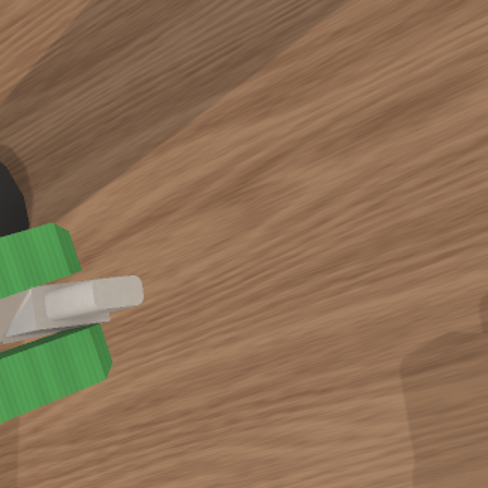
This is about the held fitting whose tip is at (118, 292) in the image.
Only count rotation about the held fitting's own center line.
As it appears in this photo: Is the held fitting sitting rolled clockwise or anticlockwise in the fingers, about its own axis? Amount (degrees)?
clockwise, 12°
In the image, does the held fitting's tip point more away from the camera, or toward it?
toward
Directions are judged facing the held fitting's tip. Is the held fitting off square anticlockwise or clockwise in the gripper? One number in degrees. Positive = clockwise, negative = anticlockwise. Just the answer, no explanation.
12
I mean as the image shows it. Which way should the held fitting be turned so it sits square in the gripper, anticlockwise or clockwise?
anticlockwise
